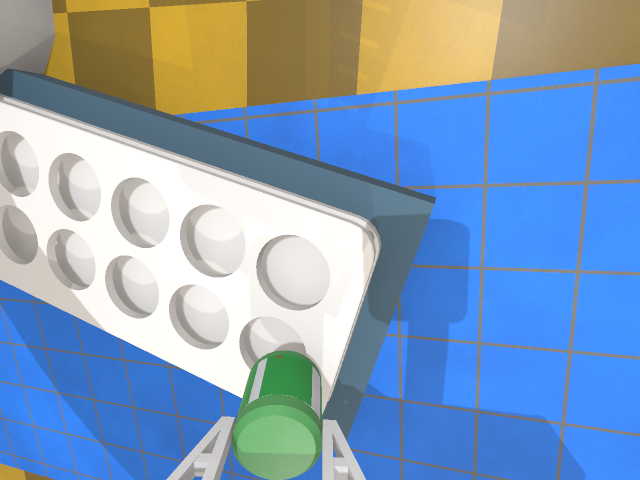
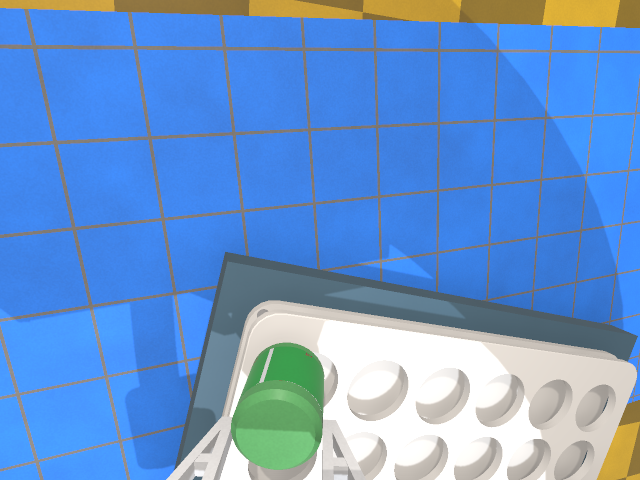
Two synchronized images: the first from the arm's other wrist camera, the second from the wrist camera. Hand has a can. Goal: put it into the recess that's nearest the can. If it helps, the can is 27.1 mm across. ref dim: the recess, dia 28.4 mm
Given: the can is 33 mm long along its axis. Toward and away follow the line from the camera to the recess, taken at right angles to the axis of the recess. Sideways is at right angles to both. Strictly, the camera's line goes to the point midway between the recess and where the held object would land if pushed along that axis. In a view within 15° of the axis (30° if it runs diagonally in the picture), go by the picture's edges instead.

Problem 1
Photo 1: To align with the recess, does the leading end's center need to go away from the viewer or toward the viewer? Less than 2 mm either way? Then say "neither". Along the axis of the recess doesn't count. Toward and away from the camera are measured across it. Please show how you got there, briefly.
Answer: Photo 1: leading end at [285, 379], recess at [271, 350]
Photo 2: leading end at [288, 373], recess at [304, 385]
Let g be the gap along the axis, d the offset away from photo 1's camera, and s the offset to the right in photo 1
s ≈ 10.6 mm
In photo 1 it looks 4.4 mm out along the axis: 0.63 g + 0.77 d - 0.04 s = 4.4
In photo 2 it looks -6.3 mm out along the axis: 0.59 g - 0.47 d - 0.66 s = -6.3
Solving: g = 3.7 mm, d = 3.2 mm
Final answer: toward

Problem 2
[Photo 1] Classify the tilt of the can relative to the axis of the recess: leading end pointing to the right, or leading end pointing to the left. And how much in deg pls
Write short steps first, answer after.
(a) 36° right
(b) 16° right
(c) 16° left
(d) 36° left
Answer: Leading end at [285, 379]
30 mm back along its center line: [277, 441]
If it were straight, that would be at [246, 436]
The difference has a component of 27.7 px to the right
At about 3.38 px/mm, that's 27.7 / 3.38 = 8.2 mm
Its back end leans asin(8.2 / 30) = 16° that way, so its leading end points to the left
Final answer: c

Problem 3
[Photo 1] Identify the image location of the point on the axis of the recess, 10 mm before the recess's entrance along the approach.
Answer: [260, 364]

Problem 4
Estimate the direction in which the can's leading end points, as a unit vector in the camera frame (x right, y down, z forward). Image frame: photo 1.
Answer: [-0.01, -0.26, 0.96]

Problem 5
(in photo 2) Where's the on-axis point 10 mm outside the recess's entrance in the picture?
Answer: [310, 400]

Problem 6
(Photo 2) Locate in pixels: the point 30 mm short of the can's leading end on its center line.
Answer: [276, 428]

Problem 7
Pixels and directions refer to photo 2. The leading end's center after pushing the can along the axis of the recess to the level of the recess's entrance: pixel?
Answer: [286, 368]

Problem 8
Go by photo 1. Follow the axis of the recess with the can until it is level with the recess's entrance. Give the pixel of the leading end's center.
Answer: [289, 373]
